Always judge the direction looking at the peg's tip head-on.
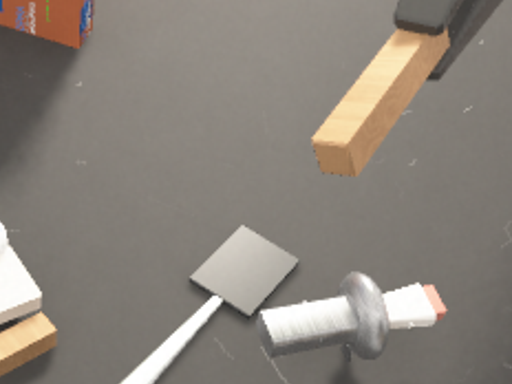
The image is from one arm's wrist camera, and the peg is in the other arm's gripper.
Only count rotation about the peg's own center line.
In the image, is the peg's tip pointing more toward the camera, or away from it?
toward
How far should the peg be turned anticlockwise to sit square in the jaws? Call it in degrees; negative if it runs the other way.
-15
